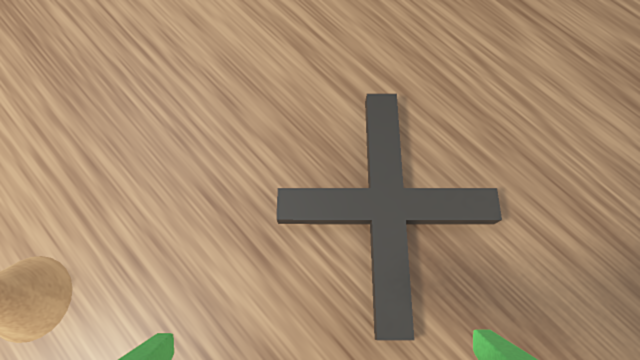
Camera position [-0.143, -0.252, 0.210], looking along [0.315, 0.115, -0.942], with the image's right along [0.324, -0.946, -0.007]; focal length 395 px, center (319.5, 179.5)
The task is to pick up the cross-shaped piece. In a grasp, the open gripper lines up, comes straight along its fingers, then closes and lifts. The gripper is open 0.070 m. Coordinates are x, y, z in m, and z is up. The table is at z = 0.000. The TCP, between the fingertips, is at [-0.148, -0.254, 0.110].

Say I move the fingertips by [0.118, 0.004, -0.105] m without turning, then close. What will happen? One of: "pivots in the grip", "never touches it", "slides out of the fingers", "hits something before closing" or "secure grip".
secure grip

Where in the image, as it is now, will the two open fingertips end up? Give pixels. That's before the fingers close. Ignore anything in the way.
[321, 122] and [442, 120]

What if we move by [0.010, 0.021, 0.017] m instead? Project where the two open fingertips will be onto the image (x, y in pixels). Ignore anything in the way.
[75, 264] and [411, 260]

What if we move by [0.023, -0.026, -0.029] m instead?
[312, 291] and [534, 289]

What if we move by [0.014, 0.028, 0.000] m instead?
[99, 248] and [375, 245]
